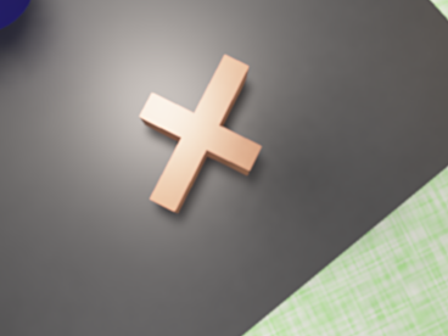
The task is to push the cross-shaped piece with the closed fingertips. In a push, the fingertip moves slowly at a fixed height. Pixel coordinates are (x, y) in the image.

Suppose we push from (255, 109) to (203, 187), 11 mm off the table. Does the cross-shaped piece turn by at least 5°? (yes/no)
yes
